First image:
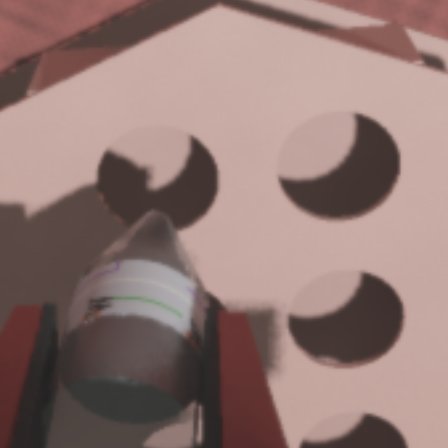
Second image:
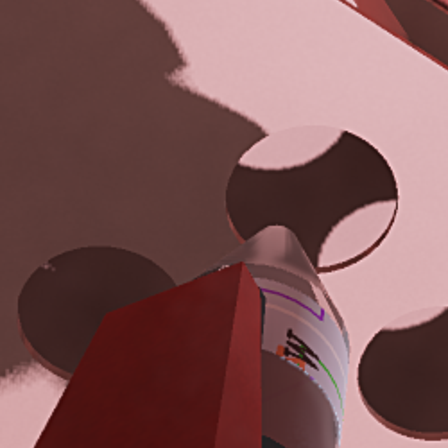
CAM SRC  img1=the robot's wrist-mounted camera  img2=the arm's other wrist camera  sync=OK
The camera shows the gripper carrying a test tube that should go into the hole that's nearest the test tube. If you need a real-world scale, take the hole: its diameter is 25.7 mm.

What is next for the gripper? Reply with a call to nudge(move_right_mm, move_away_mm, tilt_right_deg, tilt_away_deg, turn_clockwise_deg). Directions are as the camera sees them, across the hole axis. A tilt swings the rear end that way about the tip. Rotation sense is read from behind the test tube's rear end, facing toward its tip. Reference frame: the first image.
nudge(-0.4, -5.7, 4, -6, 0)
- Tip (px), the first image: (156, 223)
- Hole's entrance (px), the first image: (157, 180)
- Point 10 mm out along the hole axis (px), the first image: (155, 207)
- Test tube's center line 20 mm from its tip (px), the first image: (143, 294)
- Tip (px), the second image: (277, 243)
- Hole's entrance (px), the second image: (312, 201)
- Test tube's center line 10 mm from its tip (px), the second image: (267, 287)
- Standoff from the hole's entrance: 7 mm
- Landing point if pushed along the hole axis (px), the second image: (277, 216)
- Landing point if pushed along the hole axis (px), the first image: (157, 205)
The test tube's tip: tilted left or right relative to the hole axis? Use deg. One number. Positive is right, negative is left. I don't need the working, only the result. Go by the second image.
7
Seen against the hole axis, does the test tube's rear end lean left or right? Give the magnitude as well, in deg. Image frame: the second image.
7° left
